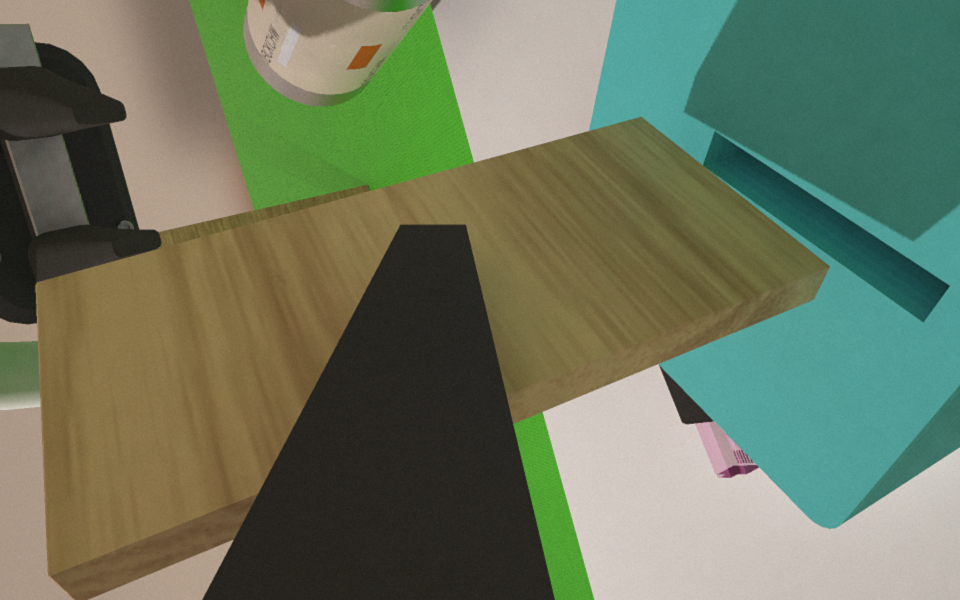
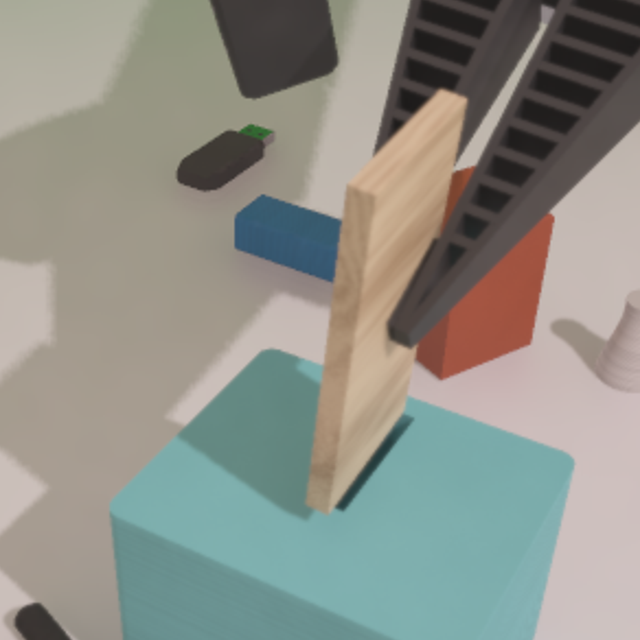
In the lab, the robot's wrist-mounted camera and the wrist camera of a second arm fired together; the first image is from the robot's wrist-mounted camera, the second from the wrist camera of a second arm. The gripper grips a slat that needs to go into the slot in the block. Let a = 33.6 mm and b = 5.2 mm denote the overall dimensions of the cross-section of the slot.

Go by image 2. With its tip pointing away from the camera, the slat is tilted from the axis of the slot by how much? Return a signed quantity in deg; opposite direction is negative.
6
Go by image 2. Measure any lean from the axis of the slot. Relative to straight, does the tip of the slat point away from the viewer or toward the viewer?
away
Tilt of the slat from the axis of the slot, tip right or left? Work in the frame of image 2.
left
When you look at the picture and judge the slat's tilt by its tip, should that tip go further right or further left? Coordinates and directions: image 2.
The tip should go further right.
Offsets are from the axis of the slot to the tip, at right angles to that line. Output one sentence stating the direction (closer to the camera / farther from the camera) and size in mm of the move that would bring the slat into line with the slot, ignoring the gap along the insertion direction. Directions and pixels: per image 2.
Move it 7.2 mm farther from the camera.
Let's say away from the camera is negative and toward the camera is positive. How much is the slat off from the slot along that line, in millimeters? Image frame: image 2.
+7.2 mm
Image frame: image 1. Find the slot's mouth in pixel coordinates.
[808, 216]
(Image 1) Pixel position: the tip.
[719, 198]
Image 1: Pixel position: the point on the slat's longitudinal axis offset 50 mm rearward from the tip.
[318, 331]
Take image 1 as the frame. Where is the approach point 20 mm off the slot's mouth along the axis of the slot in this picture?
[682, 260]
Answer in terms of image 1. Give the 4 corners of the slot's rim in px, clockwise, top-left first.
[714, 130], [950, 285], [923, 322], [702, 165]
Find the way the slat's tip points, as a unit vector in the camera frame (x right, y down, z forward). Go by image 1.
[0.90, -0.31, 0.31]
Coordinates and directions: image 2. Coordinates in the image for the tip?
[356, 456]
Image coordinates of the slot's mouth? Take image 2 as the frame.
[370, 458]
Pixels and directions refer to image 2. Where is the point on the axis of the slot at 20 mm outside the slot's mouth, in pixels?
[376, 383]
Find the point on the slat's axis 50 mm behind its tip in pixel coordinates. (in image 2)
[389, 260]
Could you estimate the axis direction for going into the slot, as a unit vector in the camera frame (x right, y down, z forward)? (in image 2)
[-0.03, 0.78, 0.62]
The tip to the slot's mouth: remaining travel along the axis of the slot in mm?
6.7 mm
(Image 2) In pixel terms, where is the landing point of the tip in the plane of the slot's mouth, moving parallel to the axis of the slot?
[354, 480]
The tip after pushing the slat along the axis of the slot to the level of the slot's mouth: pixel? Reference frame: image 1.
[758, 186]
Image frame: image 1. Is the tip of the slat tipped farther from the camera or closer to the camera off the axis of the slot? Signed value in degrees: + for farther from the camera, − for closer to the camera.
-7
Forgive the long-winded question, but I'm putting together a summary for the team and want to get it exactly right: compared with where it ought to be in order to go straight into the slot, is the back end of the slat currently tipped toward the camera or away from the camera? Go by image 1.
Away
